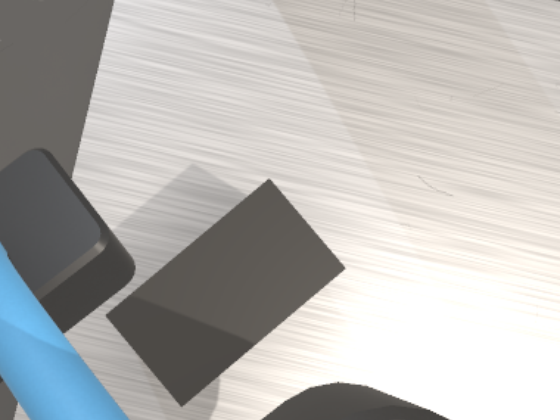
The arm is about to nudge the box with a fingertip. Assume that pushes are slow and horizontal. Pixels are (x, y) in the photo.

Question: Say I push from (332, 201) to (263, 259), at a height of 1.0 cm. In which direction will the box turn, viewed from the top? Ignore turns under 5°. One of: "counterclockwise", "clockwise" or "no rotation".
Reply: no rotation
